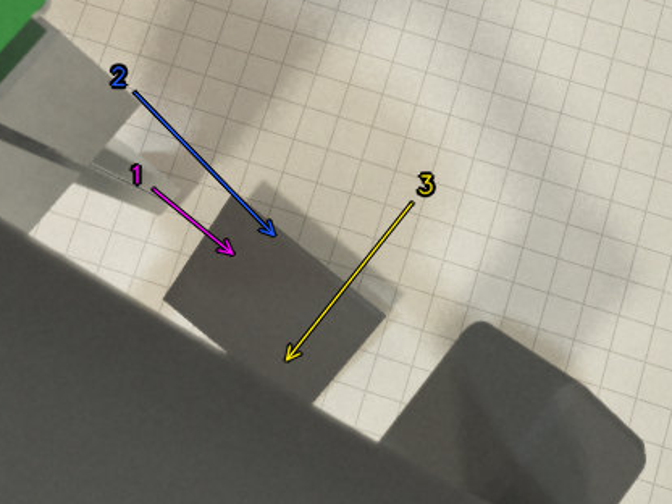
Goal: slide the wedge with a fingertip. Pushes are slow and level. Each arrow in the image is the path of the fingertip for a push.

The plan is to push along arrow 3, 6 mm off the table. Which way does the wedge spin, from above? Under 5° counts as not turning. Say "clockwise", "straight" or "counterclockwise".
clockwise
